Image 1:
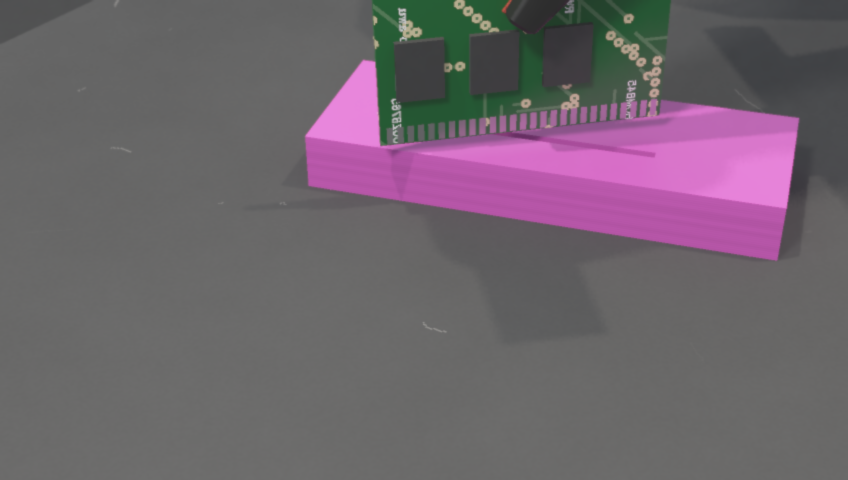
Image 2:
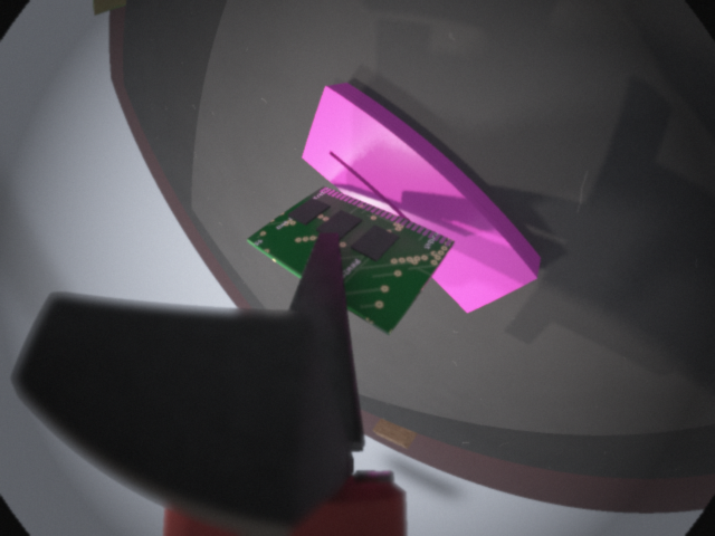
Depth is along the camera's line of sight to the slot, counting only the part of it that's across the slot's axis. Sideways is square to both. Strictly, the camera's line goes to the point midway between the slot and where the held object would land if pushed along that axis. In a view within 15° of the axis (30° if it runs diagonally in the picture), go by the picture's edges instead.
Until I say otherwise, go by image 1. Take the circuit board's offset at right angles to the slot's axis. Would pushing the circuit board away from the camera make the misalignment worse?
No

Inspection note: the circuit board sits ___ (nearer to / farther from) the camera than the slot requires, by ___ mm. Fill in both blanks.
Nearer to, 2.5 mm

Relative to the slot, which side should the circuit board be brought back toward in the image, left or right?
Left

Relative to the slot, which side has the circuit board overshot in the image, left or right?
Right

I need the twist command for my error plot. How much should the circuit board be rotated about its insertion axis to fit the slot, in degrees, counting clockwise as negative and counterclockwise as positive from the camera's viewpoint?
-27°

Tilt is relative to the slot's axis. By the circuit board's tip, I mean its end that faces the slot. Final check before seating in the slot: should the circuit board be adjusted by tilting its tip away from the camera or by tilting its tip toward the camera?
It should be adjusted by tilting its tip 3° toward the camera.

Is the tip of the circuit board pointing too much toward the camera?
No
